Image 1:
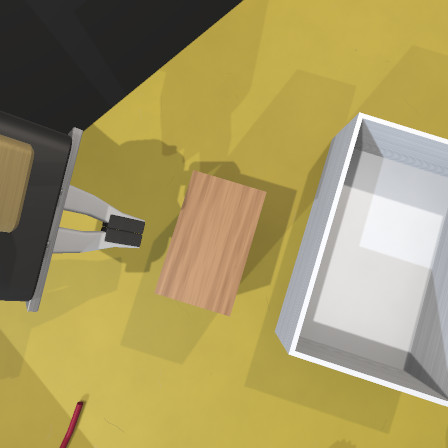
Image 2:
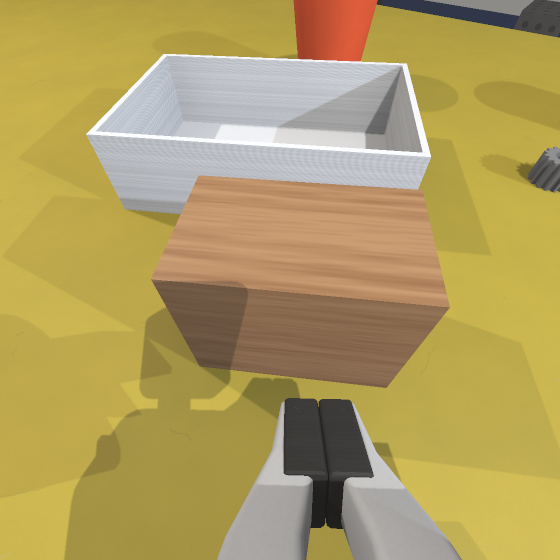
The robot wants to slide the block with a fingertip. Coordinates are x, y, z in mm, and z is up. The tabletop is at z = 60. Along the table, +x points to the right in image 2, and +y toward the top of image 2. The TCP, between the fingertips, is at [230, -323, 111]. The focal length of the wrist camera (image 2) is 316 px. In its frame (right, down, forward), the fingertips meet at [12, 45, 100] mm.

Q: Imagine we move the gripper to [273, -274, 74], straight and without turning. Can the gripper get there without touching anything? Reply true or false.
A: false

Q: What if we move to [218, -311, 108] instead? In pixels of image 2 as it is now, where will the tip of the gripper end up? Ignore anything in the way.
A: [280, 387]

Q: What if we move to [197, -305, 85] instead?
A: [231, 390]

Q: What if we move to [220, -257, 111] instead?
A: [286, 261]

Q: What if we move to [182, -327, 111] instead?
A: [164, 436]
